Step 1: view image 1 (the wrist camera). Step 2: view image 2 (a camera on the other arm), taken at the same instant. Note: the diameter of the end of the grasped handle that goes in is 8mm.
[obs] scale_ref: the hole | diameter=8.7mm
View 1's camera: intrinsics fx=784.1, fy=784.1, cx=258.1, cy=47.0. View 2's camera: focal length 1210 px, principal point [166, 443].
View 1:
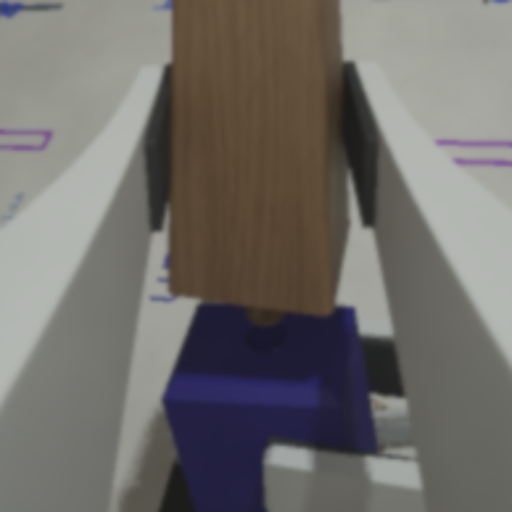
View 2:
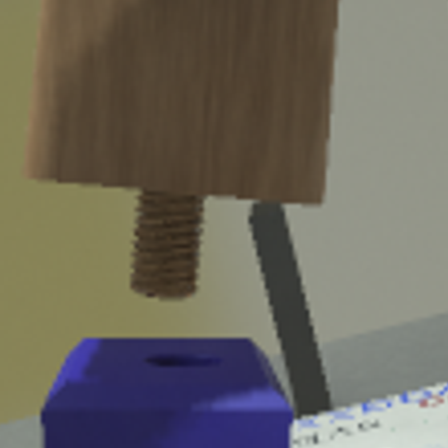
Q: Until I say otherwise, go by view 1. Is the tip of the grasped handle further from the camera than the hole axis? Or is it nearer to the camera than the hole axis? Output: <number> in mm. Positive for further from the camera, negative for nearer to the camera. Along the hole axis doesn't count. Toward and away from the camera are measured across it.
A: -3.0

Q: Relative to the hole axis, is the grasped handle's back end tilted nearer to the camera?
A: No

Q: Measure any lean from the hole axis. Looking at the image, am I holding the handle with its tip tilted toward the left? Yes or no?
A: Yes

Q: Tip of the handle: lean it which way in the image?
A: Right

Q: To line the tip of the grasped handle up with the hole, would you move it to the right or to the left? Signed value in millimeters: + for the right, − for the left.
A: -1.0

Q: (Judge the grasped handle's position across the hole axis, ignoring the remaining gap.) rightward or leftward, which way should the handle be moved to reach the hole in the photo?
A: leftward
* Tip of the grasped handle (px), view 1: [265, 313]
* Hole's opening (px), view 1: [265, 335]
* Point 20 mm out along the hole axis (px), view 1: [247, 259]
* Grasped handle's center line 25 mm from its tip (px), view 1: [263, 204]
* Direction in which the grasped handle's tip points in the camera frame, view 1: [0.02, 0.93, 0.36]
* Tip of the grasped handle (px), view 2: [162, 290]
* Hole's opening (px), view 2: [183, 360]
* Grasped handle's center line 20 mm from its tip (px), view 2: [179, 110]
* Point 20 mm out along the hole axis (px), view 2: [184, 186]
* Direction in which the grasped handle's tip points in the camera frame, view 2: [-0.09, 0.92, 0.37]
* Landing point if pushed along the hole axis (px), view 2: [162, 363]
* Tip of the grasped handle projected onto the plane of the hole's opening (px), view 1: [272, 344]

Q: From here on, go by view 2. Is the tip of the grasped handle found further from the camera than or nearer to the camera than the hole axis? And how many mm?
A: 2.0 mm nearer

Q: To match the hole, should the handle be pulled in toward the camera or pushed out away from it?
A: Pushed out
